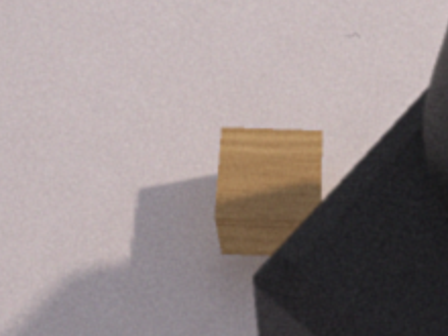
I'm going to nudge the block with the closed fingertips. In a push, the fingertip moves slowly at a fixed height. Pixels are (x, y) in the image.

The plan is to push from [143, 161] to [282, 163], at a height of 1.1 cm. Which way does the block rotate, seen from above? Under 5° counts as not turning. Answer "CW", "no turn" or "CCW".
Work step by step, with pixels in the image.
In the image, it goes mostly right.
The center of mass is at [270, 194].
The push's line passes above the center of mass.
Pushing right, above the center of mass, turns it clockwise.
Answer: CW
